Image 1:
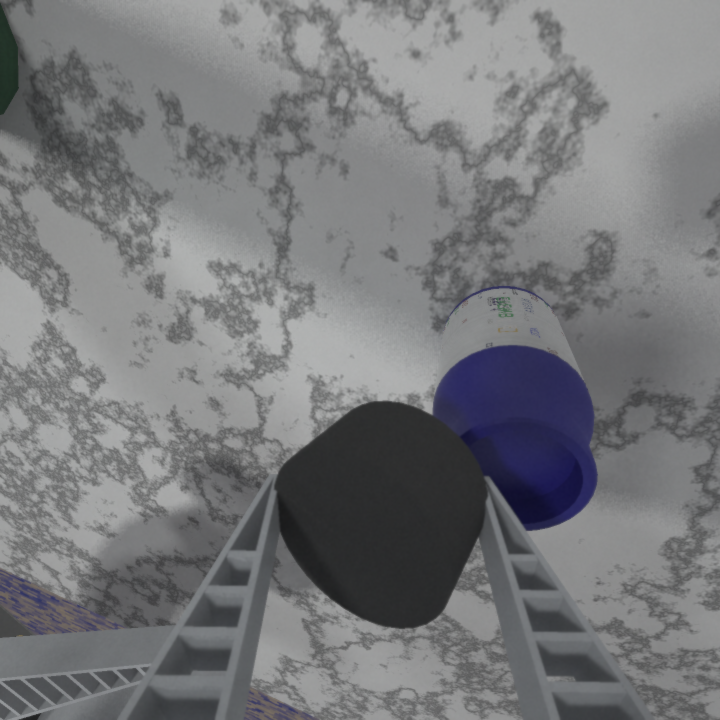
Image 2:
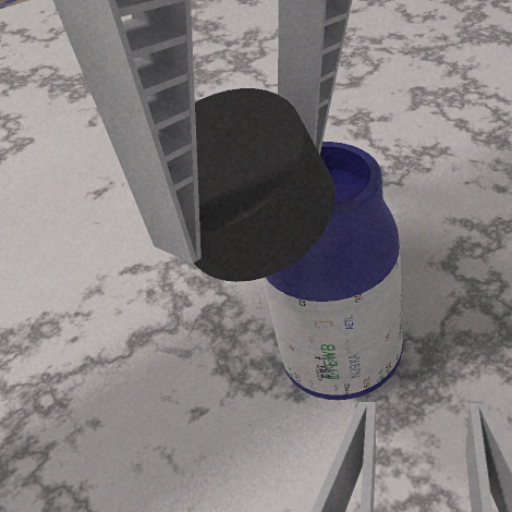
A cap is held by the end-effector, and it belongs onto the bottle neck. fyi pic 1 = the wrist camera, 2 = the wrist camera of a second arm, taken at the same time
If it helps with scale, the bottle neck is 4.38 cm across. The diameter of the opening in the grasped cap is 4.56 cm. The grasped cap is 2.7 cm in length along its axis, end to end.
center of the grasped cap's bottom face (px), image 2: (258, 210)
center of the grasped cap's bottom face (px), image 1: (402, 479)
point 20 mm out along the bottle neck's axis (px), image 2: (313, 128)
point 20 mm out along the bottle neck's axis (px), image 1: (523, 534)
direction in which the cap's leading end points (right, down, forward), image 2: [0.24, 0.52, 0.82]
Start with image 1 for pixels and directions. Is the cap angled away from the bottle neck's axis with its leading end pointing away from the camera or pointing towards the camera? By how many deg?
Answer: away, 7°
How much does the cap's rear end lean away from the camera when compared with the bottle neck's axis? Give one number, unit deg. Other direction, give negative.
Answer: -7
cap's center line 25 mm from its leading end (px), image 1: (358, 534)
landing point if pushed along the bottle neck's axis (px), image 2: (262, 232)
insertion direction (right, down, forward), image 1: [0.22, -0.46, 0.86]
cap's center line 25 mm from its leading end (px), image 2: (221, 161)
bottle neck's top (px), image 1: (516, 480)
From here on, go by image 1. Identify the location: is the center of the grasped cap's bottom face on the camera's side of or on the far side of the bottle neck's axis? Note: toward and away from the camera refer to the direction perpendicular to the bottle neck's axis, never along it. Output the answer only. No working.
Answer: camera's side
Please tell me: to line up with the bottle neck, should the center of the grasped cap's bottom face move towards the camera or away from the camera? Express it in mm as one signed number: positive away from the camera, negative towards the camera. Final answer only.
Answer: 4
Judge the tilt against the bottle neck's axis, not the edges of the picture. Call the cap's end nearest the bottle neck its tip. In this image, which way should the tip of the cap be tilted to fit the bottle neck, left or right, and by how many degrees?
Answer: Left, 18 degrees
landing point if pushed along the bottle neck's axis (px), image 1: (406, 459)
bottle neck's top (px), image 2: (319, 175)
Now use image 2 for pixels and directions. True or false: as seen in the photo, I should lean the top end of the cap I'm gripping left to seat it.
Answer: False
